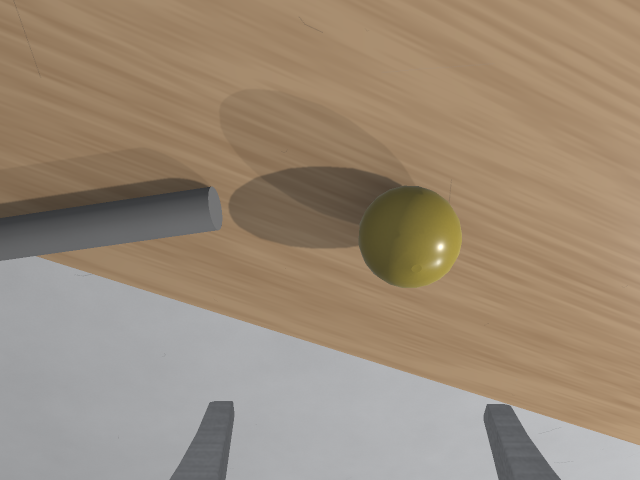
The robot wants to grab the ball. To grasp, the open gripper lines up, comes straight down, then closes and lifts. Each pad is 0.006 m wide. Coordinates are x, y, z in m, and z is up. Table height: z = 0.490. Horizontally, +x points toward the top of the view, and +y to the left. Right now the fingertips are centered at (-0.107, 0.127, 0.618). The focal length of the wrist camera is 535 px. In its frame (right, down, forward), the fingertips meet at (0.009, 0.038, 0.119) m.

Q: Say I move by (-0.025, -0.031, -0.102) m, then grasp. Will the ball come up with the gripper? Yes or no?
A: Yes

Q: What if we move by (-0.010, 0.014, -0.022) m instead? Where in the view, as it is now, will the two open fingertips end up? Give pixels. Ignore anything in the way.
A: (195, 361) and (405, 364)

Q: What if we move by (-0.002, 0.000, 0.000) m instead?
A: (234, 412) and (483, 415)

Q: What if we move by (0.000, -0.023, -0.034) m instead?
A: (335, 305) and (539, 308)

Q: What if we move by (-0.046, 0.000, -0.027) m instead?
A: (259, 431) and (437, 433)
